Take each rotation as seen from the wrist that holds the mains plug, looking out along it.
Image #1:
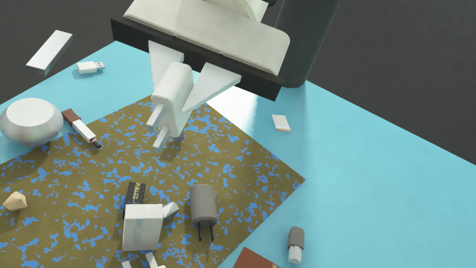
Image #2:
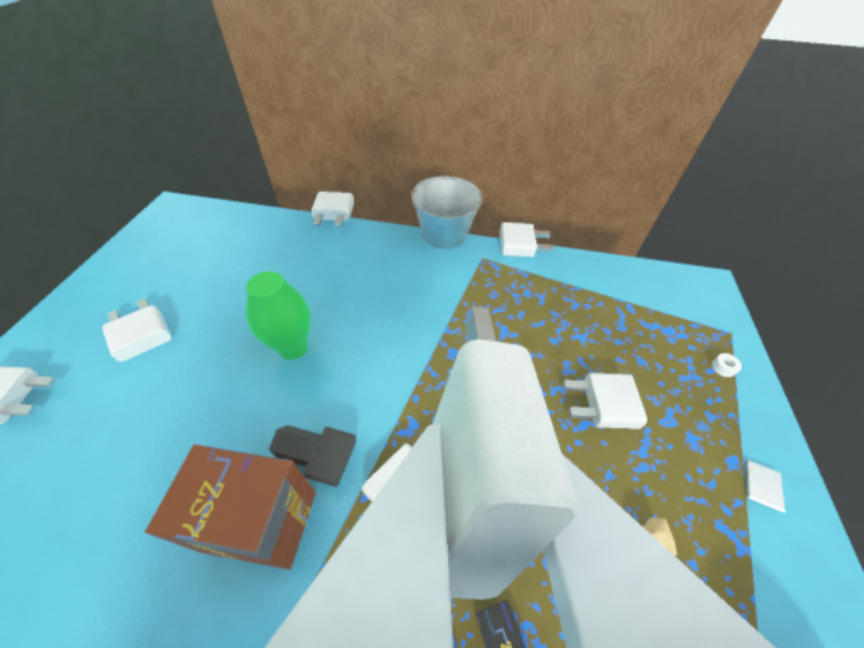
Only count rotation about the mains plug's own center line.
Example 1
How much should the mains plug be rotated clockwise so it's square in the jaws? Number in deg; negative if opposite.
-12
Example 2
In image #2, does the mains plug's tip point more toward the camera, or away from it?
Away
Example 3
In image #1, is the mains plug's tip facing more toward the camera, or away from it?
Toward
